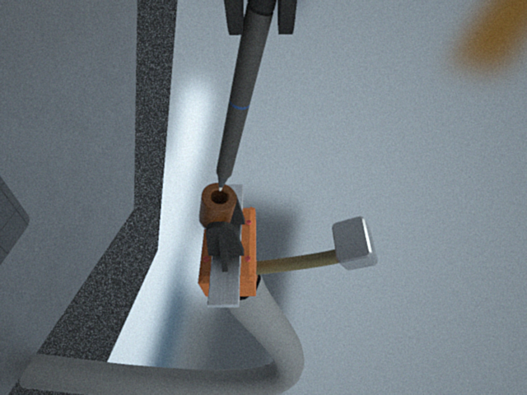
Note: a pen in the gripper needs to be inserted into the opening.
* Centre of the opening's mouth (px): (219, 196)
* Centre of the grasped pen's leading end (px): (220, 190)
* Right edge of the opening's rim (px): (227, 198)
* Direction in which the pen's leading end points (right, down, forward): [-0.25, 0.53, 0.81]
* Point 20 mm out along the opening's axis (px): (223, 177)
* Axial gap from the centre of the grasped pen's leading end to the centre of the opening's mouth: 23.3 mm
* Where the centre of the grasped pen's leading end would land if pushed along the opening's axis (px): (215, 212)
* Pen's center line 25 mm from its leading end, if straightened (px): (226, 160)

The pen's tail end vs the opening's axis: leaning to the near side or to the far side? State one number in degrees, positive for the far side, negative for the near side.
-0.3

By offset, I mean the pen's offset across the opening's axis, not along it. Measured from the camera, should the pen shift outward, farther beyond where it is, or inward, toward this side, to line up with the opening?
Outward

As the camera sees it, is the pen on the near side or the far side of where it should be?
the near side
